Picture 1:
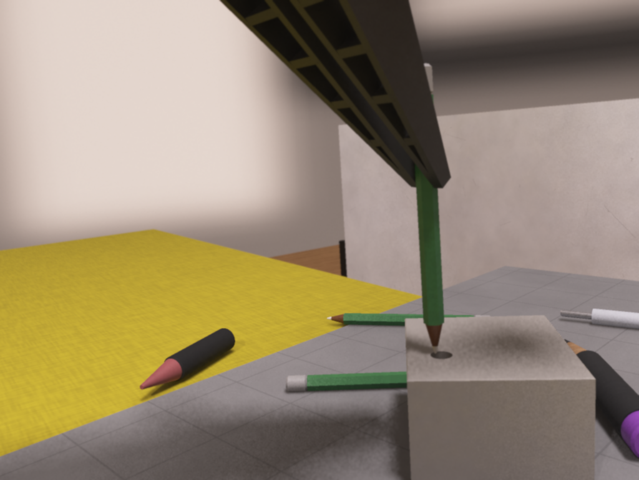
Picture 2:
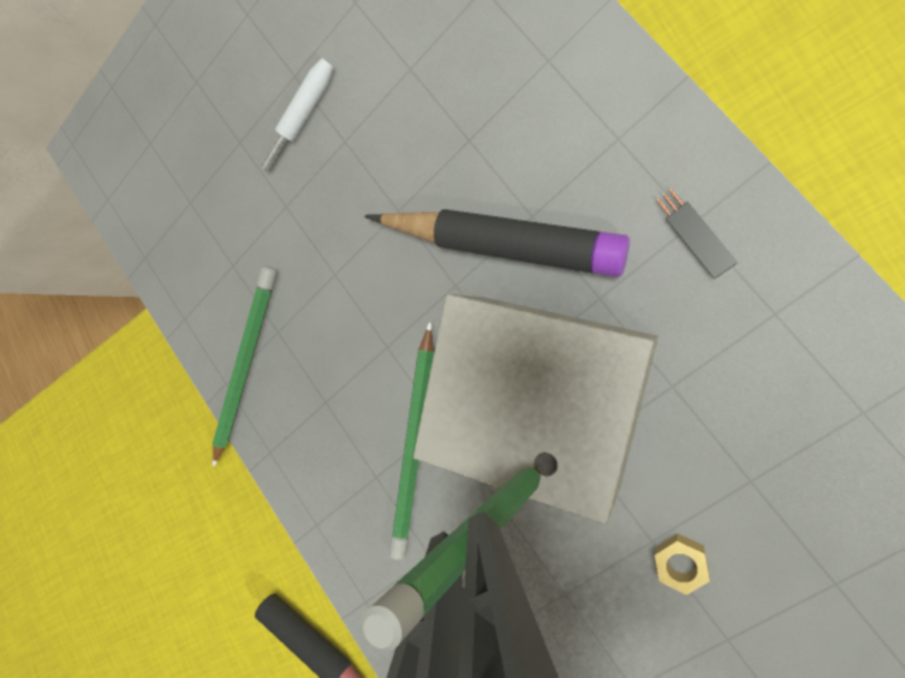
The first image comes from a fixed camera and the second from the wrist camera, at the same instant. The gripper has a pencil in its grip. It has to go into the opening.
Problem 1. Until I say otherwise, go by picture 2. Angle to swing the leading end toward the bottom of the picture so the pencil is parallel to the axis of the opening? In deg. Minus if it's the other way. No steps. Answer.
1

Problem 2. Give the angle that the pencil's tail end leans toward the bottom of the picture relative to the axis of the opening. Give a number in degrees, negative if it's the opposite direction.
1

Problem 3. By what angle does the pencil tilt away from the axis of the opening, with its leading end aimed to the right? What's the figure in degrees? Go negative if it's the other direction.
1

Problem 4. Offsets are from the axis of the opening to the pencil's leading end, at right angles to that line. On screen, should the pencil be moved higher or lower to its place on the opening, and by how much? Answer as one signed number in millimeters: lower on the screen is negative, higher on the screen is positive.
+1.6 mm

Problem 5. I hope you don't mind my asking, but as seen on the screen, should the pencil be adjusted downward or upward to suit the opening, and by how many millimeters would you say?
Upward, 1.6 mm
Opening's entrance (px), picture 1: [441, 355]
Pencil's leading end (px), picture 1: [435, 353]
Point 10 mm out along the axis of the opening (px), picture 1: [440, 328]
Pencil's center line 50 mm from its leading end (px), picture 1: [428, 215]
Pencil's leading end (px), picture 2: [539, 468]
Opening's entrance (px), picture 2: [545, 464]
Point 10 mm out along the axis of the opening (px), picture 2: [538, 472]
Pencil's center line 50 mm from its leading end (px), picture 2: [485, 522]
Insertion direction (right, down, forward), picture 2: [0.37, -0.05, 0.93]
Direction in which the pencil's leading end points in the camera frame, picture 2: [0.39, -0.06, 0.92]
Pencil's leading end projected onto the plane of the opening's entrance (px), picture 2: [539, 468]
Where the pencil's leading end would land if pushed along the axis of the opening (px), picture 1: [435, 353]

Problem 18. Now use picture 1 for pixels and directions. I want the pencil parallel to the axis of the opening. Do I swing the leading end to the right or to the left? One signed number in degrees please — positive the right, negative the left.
-1
